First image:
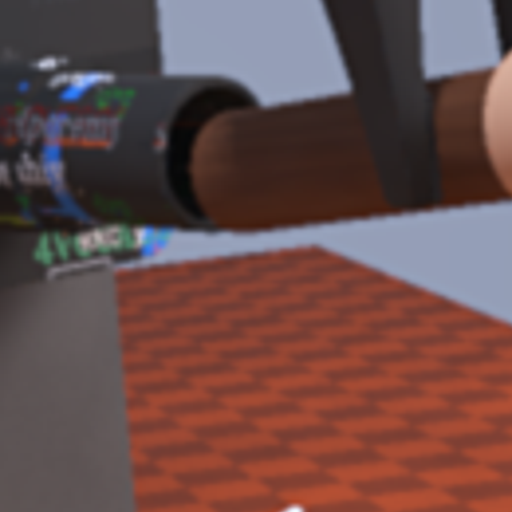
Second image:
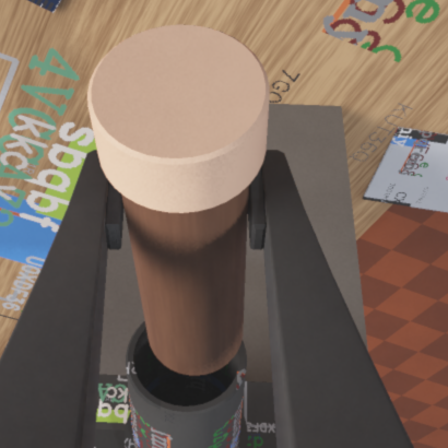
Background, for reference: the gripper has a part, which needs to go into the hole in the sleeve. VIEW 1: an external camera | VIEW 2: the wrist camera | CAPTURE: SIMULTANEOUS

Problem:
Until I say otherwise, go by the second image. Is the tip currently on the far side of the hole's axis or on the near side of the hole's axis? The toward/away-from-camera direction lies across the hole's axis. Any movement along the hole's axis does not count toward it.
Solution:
far side
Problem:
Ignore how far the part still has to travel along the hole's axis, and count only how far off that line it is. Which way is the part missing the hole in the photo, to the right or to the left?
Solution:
It's missing it to the right.
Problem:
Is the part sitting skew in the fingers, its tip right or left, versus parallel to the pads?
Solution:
right
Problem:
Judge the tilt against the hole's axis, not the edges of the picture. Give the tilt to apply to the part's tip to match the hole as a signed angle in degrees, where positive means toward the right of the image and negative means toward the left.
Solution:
-2°
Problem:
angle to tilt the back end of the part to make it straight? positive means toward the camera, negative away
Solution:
-7°
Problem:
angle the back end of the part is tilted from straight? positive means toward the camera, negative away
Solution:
+7°
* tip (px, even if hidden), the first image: (229, 174)
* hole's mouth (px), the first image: (217, 154)
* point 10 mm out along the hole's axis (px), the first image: (262, 156)
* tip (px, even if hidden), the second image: (195, 333)
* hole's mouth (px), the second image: (186, 356)
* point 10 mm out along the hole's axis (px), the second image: (186, 328)
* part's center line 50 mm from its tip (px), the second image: (185, 188)
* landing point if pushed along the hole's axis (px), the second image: (195, 345)
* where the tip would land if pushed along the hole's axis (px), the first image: (210, 173)
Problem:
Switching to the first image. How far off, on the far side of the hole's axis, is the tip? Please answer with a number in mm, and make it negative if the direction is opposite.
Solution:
-1
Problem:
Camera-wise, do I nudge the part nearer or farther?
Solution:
farther
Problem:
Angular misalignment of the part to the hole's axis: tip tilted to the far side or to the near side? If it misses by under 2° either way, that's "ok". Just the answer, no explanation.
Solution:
ok
